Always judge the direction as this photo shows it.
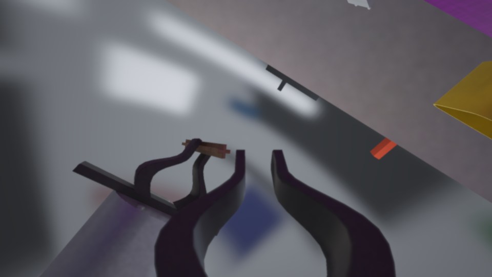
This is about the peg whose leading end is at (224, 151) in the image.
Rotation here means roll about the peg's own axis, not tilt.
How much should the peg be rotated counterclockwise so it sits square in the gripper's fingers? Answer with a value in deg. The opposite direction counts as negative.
-31
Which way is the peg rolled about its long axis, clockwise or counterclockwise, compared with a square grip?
Counterclockwise
